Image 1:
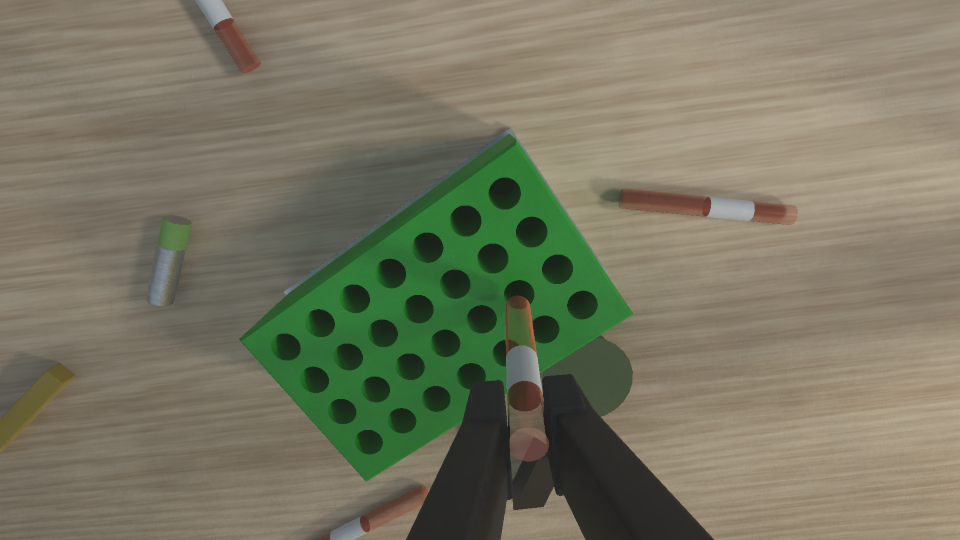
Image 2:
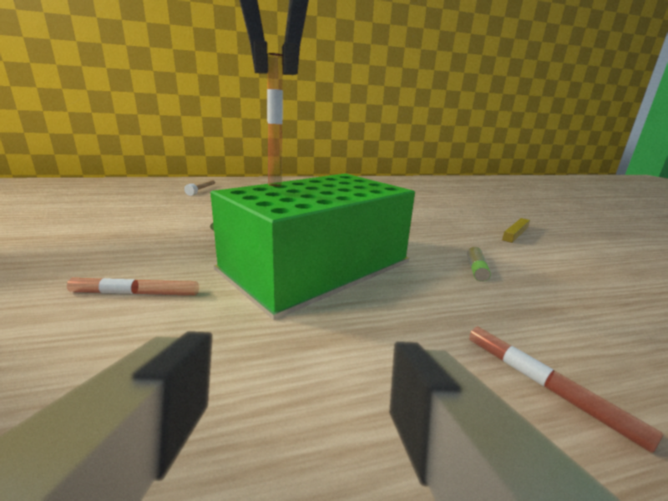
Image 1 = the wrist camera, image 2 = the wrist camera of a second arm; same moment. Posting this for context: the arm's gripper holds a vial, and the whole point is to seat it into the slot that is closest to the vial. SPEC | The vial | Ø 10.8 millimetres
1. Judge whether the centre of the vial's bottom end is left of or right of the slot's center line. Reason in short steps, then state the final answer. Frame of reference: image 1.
Tip at (517, 306), slot at (519, 294)
Gap along the axis ≈ 6.7 mm
Pushed straight in, it lands at (516, 301)
Its miss has a component of 3.8 px left
Scale that way ≈ 2.28 px/mm
Offset = 3.8 / 2.28 = 1.7 mm
Answer: left
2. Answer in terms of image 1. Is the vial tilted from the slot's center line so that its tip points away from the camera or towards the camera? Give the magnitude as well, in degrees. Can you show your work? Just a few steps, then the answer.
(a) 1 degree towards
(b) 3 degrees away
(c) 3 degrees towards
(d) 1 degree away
Tip at (517, 306)
50 mm back along its center line: (522, 363)
If it were straight, that would be at (525, 356)
The difference has a component of 6.7 px away from the camera
At about 2.68 px/mm, that's 6.7 / 2.68 = 2.5 mm
Its tail end leans asin(2.5 / 50) = 3° that way, so its tip points towards the camera
Answer: c
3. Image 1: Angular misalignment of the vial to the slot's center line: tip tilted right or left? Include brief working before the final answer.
Tip at (517, 306)
50 mm back along its center line: (522, 363)
If it were straight, that would be at (525, 356)
The difference has a component of 5.0 px left
At about 2.93 px/mm, that's 5.0 / 2.93 = 1.7 mm
Its tail end leans asin(1.7 / 50) = 2° that way, so its tip points right
Answer: right
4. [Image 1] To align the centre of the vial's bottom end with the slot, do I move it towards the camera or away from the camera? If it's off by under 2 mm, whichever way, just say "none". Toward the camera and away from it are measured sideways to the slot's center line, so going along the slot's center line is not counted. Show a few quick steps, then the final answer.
Image 1: tip at (517, 306), slot at (519, 294)
Image 2: tip at (274, 185), slot at (273, 194)
Let g be the gap along the axis, d the offset away from image 1's camera, and s the offset to the right in image 1
s ≈ -1.7 mm
In image 1 it looks 4.8 mm out along the axis: 0.33 g + 0.95 d + 0.01 s = 4.8
In image 2 it looks 7.2 mm out along the axis: 0.97 g + 0.25 d - 0.03 s = 7.2
Solving: g = 6.7 mm, d = 2.8 mm
Answer: towards
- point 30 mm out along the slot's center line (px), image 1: (523, 319)
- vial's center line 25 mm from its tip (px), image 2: (275, 153)
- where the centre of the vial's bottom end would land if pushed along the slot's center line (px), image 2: (275, 193)
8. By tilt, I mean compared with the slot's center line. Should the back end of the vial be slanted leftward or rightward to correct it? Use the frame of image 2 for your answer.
It should be slanted leftward.
